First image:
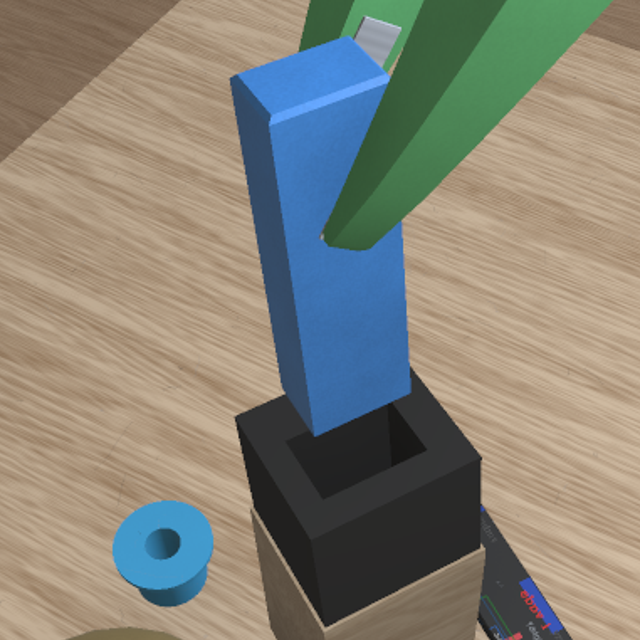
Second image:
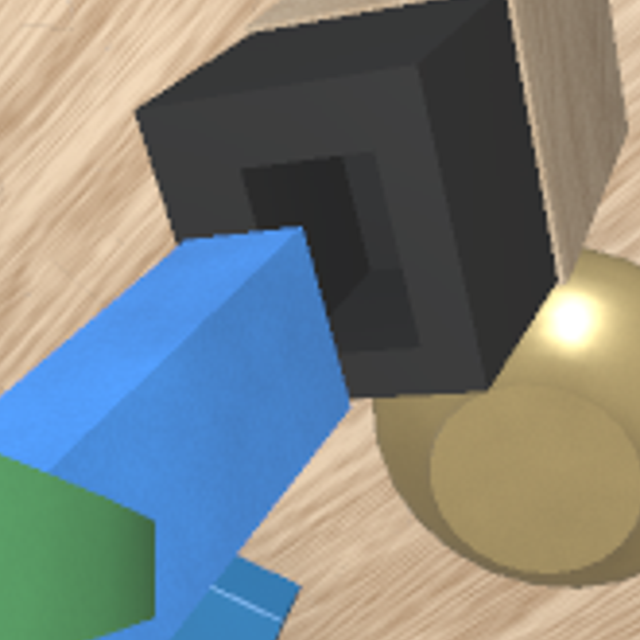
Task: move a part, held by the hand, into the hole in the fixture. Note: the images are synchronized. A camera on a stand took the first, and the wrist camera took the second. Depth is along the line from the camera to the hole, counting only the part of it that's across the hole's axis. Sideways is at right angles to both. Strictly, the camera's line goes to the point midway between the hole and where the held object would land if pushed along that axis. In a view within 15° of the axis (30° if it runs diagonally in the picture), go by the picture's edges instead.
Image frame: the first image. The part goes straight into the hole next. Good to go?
Yes. It's lined up and straight, so guide it straight in.
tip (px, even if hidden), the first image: [346, 393]
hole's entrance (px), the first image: [355, 445]
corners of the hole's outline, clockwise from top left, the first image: [285, 441], [386, 395], [427, 450], [322, 499]
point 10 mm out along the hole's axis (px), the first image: [353, 420]
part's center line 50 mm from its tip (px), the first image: [329, 242]
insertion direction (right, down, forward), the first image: [0.04, 0.69, 0.72]
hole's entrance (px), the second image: [331, 259]
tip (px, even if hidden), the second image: [272, 321]
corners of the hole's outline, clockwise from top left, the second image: [239, 169], [374, 150], [421, 347], [293, 356]
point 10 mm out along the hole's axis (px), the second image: [305, 287]
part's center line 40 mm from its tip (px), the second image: [133, 466]
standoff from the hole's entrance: 19.9 mm
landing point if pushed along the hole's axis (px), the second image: [327, 264]
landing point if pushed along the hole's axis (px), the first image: [352, 444]
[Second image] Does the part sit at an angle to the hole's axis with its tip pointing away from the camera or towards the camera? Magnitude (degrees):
0°
